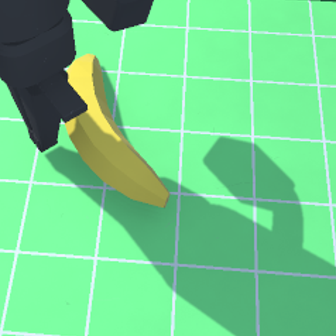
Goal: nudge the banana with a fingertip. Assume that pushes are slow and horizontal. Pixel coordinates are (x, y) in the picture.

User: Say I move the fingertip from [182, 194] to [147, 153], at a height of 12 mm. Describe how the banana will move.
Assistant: It slides along with almost no turn.
